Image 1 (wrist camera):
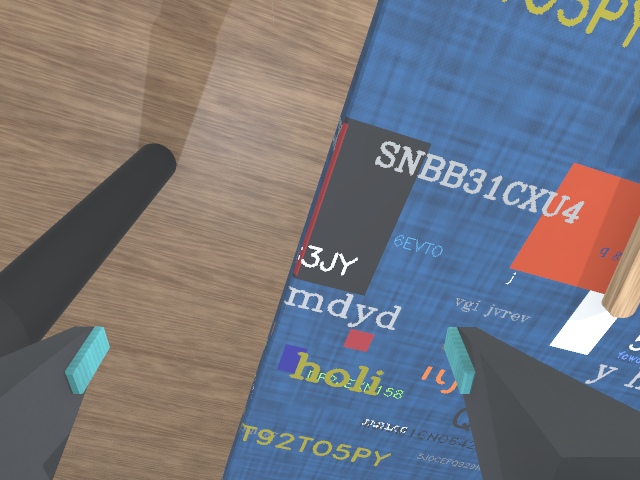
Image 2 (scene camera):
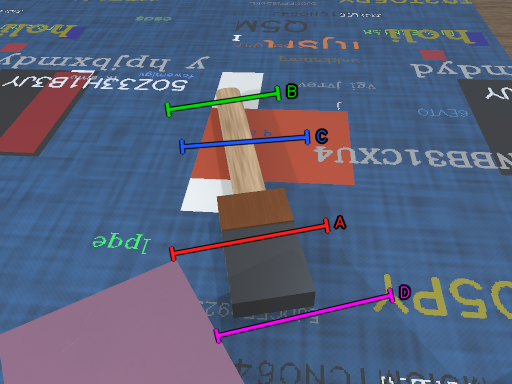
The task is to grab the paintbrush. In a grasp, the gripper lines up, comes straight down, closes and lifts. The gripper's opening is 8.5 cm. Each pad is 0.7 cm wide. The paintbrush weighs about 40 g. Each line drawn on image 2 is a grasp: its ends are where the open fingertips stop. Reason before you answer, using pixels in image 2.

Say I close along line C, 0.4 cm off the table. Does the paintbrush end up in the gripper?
Open fingertips: (182, 146) and (307, 137)
Way in: clear.
The fingers overlap it by 0.8 cm from their tips.
Width at the pads: 1.7 cm
Once gripped, the pads press on it head-on.
Weight: about 40 g
Center of mass: (248, 191), 5.2 cm horizontally from the middle of where it's gripped
The pads can hold that.
Answer: Yes
